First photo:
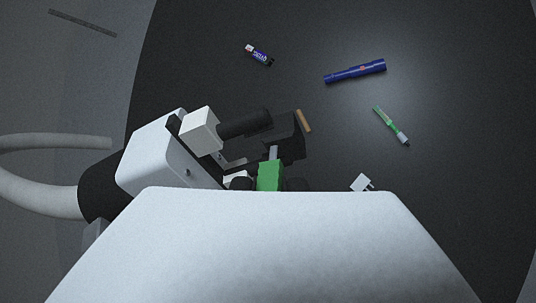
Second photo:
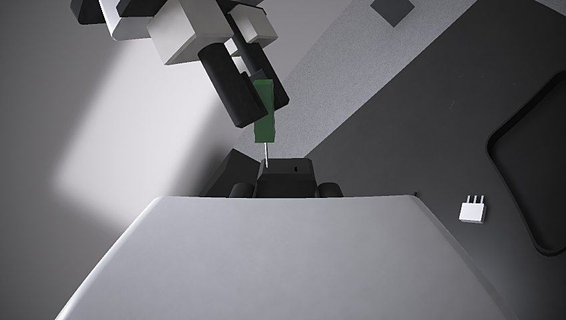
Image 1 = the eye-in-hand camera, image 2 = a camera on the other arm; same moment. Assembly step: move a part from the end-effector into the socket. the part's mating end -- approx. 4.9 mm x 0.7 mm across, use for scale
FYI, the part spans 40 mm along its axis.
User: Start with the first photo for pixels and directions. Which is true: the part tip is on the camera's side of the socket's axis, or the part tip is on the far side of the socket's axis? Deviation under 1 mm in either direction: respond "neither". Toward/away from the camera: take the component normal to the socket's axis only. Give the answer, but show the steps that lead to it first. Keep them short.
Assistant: The first photo: leading end at (273, 145), socket at (281, 157)
The second photo: leading end at (267, 165), socket at (295, 169)
Let g be the gap along the axis, d the offset away from the first photo's camera, and s the offset to the right in the first photo
s ≈ -4.6 mm
In the first photo it looks -6.8 mm out along the axis: 0.77 g + 0.64 d + 0.01 s = -6.8
In the second photo it looks -13.5 mm across the axis (right is positive): 0.95 d + 0.32 s = -13.5
Solving: g = 1.8 mm, d = -12.7 mm
=> Camera's side

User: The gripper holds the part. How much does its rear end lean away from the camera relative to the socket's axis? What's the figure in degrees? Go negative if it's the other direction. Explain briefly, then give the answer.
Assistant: If it were straight, the part would be seen about 47° from end-on
It's seen about 48° from end-on
Its rear end leans 48 - 47 = 1° away from the camera, so its leading end points towards the camera
=> 1

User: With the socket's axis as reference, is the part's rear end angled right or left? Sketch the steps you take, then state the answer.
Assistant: Leading end at (273, 145)
30 mm back along its center line: (269, 188)
If it were straight, that would be at (272, 188)
The difference has a component of 3.2 px left
At about 1.94 px/mm, that's 3.2 / 1.94 = 1.6 mm
Its rear end leans asin(1.6 / 30) = 3° that way, so its leading end points right
=> Left
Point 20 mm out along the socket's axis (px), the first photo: (281, 183)
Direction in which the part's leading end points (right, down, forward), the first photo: [0.09, -0.75, 0.65]
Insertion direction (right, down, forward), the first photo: [0.03, -0.75, 0.66]
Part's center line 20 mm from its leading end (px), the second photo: (264, 125)
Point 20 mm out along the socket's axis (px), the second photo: (296, 129)
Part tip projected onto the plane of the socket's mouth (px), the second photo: (267, 168)
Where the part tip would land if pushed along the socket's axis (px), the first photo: (273, 143)
